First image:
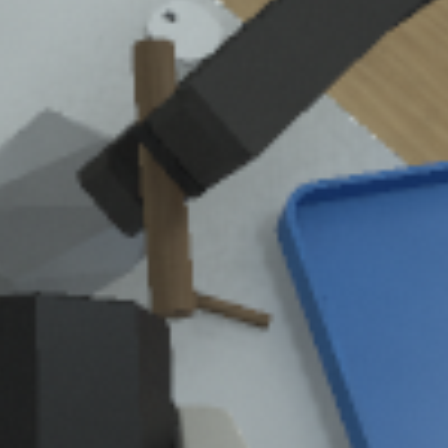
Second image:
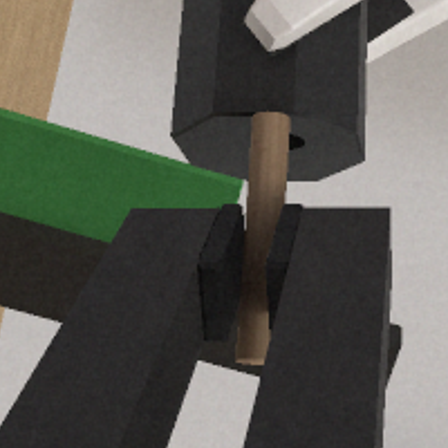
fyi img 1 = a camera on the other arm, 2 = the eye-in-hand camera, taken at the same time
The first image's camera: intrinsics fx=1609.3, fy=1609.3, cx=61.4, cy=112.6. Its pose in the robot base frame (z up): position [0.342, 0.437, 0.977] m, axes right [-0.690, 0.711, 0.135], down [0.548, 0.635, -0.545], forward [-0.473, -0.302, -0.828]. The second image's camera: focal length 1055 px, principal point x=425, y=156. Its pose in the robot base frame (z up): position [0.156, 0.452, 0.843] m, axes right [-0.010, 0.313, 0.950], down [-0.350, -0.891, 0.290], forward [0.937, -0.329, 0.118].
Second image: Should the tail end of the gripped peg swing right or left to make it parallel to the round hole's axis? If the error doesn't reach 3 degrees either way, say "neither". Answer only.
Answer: neither

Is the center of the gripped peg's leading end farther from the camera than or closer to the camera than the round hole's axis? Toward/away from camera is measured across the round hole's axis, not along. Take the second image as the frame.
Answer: Closer

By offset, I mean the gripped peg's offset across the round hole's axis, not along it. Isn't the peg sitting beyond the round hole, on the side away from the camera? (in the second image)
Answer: No

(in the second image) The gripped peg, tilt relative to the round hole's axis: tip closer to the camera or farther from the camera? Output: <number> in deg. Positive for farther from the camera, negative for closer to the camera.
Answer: -2

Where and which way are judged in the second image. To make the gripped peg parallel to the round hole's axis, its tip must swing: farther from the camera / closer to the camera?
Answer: Farther

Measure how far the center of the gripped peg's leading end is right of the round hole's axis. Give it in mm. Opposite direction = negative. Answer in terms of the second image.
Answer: -2

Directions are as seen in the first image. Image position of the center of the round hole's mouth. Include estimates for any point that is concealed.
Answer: x=75, y=320

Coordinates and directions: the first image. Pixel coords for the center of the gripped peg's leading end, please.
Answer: x=173, y=315

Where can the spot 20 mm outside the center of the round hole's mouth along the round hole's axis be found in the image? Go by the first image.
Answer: x=72, y=119

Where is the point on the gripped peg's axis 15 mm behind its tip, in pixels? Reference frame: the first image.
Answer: x=161, y=166

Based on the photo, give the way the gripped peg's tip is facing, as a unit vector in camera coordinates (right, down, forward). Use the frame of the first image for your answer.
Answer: [0.05, 0.94, -0.34]

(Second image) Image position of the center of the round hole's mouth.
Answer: x=283, y=141

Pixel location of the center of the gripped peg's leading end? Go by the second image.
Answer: x=271, y=118

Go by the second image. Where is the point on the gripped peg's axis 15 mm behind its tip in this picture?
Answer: x=263, y=244

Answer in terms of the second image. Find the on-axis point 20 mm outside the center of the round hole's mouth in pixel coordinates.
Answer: x=275, y=298

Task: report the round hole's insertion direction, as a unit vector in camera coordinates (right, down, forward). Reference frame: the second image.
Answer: [0.00, -0.93, 0.36]

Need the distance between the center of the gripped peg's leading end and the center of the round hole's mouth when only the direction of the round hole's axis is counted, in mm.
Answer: 1

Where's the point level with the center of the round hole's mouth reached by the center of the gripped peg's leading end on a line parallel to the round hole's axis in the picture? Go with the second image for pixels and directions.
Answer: x=271, y=108

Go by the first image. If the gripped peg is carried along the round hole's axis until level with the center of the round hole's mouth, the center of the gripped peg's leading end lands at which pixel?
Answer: x=173, y=327

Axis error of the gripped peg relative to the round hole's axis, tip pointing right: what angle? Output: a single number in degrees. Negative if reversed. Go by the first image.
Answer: +2

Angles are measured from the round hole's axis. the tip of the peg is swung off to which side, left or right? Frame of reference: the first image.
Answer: right
